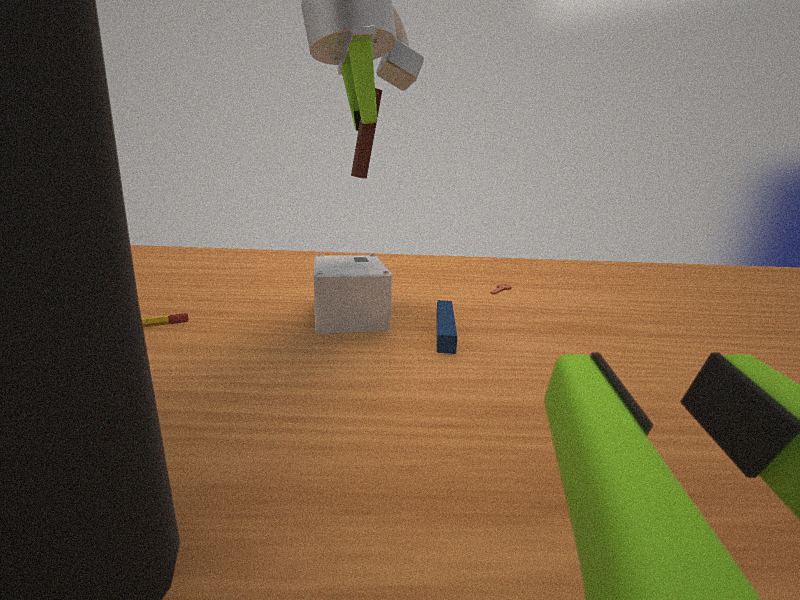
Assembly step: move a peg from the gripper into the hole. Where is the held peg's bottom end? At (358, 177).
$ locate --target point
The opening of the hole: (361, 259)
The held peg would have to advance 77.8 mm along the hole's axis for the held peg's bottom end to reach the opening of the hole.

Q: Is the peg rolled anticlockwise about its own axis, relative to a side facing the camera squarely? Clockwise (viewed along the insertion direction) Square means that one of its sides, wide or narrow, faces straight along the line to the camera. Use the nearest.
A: yes
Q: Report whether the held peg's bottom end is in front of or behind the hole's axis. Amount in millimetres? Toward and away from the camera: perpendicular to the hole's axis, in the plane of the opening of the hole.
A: Can't tell exactly from this view: probably between 1.0 mm in front and 21.0 mm behind. I'd look again from closer, or from another side.
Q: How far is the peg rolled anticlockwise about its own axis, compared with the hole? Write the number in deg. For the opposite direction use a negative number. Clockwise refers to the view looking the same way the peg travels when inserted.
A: 4.2
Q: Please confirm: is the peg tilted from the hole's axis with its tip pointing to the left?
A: yes
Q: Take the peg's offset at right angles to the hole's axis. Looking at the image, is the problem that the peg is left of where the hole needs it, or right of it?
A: It's left of it.
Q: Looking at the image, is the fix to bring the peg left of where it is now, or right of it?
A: The fix is to bring it right.
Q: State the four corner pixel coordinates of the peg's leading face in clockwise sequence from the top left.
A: (350, 175), (354, 175), (367, 178), (362, 178)
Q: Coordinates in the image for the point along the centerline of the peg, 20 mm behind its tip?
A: (362, 155)
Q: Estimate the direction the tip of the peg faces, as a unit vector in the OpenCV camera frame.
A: [-0.21, 0.95, 0.25]
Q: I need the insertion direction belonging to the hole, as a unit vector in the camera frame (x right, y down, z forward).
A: [-0.04, 0.96, 0.28]
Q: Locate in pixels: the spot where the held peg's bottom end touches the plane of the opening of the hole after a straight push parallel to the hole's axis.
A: (358, 256)
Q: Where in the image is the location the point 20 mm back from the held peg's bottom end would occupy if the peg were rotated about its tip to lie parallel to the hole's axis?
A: (358, 154)
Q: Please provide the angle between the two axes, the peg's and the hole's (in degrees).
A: 9.9
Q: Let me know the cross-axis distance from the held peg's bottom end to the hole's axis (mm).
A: 17.1
